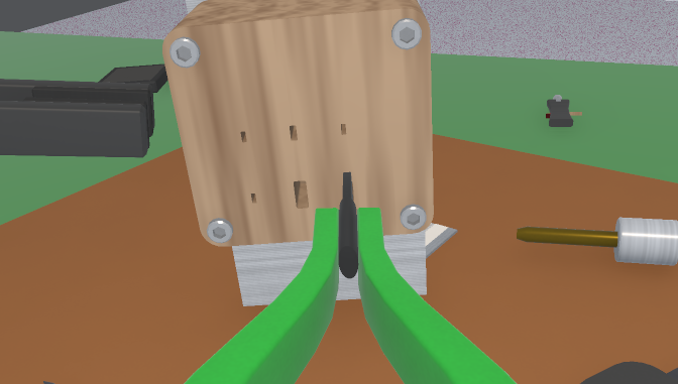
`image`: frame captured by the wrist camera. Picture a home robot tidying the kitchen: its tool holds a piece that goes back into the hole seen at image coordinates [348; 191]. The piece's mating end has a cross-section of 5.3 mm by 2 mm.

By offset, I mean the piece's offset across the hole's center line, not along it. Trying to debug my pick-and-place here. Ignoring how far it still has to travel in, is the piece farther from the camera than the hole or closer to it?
Closer

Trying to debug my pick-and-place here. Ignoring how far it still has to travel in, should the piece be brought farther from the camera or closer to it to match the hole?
Farther

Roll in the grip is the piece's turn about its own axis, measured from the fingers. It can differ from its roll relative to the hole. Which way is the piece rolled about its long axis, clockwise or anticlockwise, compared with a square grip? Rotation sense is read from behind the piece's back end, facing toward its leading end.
Anticlockwise

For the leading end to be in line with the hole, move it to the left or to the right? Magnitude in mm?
Right, 0.2 mm

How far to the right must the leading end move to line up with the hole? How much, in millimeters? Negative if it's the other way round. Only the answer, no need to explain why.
0.2

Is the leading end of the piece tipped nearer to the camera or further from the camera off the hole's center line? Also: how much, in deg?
0°

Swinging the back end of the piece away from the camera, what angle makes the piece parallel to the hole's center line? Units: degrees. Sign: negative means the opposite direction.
0
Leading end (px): [347, 181]
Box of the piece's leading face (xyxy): [342, 171, 352, 191]
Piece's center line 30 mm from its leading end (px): [348, 245]
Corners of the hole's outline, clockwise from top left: [343, 181], [352, 181], [354, 200], [345, 201]
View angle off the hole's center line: 26°
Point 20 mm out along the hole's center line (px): [349, 229]
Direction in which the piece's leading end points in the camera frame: [0.01, -0.48, 0.88]
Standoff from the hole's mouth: 9.6 mm
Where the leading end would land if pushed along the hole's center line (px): [347, 165]
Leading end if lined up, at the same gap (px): [349, 208]
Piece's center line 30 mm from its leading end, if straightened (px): [348, 245]
